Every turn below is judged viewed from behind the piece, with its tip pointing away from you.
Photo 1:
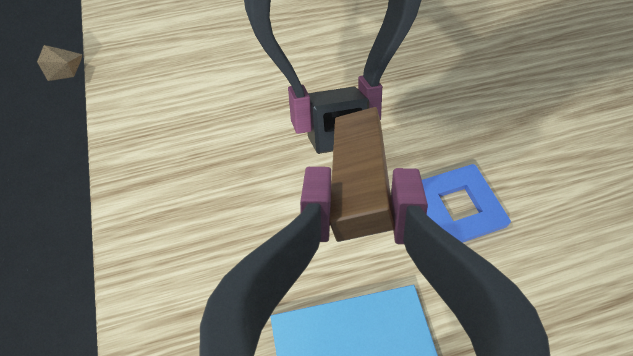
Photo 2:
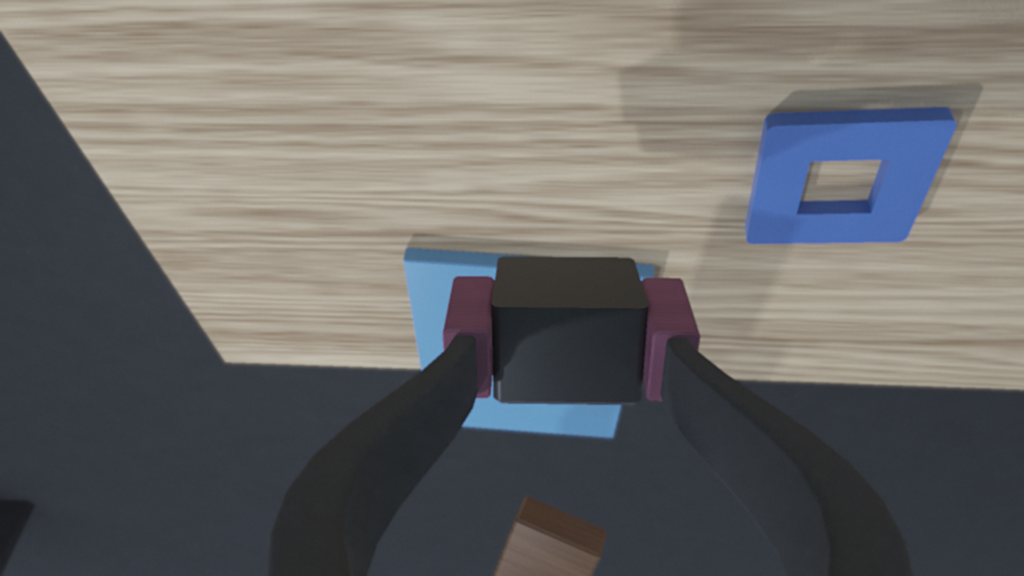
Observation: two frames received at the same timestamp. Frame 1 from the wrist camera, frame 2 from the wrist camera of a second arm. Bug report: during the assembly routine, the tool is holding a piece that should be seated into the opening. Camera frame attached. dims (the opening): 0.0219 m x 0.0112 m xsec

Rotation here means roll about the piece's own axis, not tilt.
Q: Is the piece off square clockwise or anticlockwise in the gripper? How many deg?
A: anticlockwise, 17°
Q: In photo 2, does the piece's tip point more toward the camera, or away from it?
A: toward
